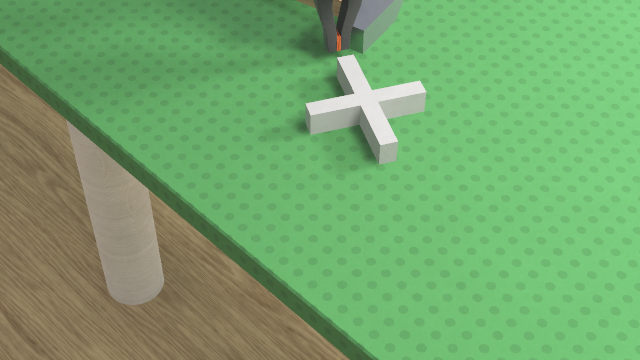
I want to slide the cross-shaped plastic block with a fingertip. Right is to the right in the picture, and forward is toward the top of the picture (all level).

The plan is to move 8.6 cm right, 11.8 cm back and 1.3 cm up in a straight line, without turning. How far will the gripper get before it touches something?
About 2.4 cm
